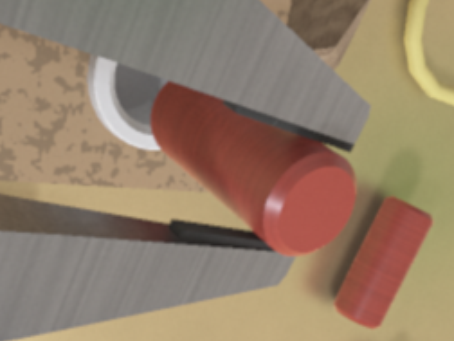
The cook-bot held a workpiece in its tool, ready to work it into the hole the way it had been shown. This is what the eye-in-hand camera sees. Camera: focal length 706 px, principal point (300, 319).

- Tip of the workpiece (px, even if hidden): (189, 112)
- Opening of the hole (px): (159, 82)
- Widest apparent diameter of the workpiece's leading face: 77 px
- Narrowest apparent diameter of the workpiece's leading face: 65 px
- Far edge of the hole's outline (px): (195, 99)
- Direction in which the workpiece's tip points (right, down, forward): [-0.57, -0.54, 0.62]

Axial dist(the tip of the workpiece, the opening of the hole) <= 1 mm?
No
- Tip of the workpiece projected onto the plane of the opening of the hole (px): (157, 97)

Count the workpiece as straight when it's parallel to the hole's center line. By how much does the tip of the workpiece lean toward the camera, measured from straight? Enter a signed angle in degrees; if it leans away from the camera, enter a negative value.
2°

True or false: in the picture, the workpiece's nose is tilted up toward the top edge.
True

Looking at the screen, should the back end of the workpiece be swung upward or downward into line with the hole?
upward

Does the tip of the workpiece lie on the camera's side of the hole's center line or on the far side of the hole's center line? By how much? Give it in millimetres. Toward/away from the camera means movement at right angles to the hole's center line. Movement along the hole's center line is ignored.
Far side, 0.8 mm
